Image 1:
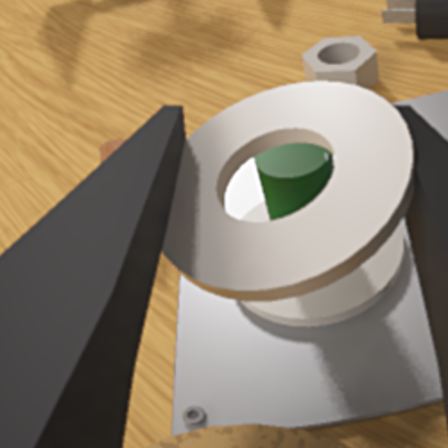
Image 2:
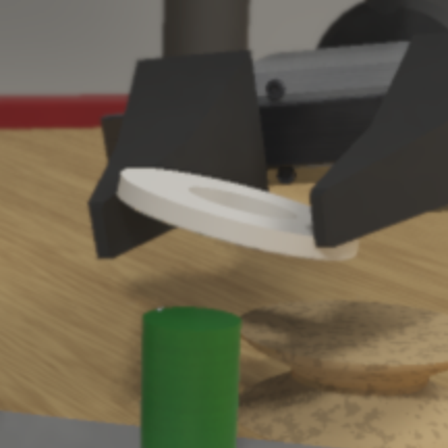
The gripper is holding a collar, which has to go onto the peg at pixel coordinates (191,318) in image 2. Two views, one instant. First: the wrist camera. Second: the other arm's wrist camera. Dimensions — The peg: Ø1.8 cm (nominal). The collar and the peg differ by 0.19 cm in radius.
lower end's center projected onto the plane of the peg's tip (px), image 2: [235, 290]
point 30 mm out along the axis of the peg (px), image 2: [196, 150]
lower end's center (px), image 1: [282, 186]

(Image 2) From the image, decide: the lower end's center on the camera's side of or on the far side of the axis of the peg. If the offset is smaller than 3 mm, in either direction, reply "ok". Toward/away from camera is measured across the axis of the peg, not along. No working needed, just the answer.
far side

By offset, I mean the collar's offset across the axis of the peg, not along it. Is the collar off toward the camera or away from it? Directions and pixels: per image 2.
away
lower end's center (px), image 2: [238, 223]

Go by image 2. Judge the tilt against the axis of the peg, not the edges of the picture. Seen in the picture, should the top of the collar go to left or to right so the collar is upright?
left

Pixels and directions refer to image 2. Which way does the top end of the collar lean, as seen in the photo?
Right
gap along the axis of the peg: 13.2 mm
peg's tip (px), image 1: [292, 150]
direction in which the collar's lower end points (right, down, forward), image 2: [-0.26, 0.92, 0.30]
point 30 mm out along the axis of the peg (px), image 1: [269, 37]

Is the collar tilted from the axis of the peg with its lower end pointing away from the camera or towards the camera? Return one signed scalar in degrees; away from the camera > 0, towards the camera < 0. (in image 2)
-1.1
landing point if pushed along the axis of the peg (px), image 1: [293, 233]

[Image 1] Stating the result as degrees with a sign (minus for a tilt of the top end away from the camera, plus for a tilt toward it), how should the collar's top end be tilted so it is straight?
-3.3°
